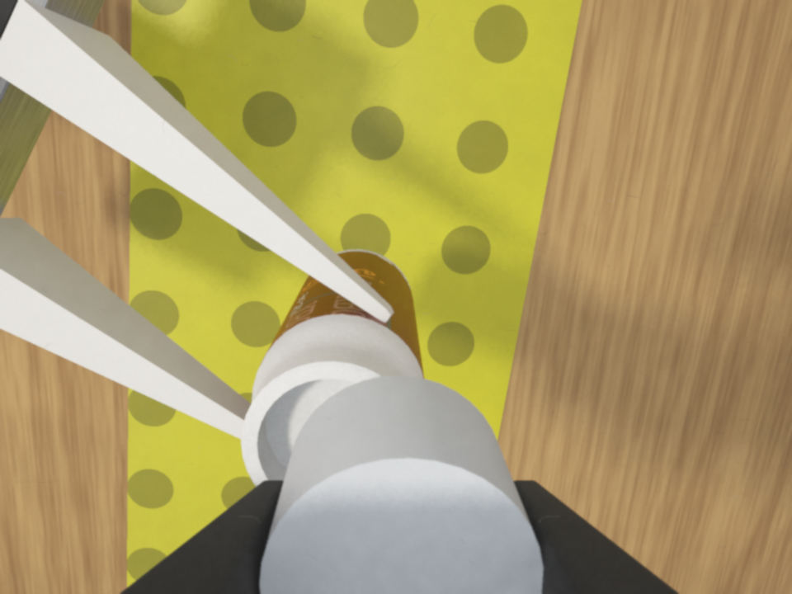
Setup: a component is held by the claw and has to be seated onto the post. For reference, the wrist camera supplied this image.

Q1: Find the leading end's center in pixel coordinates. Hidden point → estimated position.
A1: (396, 474)
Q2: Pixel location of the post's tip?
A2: (331, 447)
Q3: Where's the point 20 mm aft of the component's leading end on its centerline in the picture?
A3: (399, 537)
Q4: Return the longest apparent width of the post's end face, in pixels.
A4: 174 px
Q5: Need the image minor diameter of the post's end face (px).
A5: 156 px
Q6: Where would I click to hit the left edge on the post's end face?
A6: (244, 442)
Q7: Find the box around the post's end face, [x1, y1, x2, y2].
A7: [244, 366, 418, 523]
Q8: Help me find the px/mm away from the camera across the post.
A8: 4.5
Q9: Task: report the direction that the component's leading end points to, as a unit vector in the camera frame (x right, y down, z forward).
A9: [-0.03, -0.25, 0.97]
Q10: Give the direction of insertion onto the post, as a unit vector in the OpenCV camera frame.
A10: [-0.02, -0.27, 0.96]
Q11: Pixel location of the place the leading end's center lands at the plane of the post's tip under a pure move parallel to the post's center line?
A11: (396, 461)
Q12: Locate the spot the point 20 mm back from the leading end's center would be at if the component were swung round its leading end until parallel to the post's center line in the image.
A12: (397, 539)
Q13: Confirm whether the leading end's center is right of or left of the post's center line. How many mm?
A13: Right, 13.0 mm
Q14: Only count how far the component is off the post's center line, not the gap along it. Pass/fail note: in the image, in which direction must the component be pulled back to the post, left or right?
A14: Left
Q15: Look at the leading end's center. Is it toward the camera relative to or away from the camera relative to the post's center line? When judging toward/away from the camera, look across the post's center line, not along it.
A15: Away
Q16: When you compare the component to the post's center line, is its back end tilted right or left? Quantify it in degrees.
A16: Right, 1°
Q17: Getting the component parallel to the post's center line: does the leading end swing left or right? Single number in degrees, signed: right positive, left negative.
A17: 1
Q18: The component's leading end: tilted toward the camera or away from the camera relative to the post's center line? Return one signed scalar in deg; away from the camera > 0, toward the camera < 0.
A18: 1
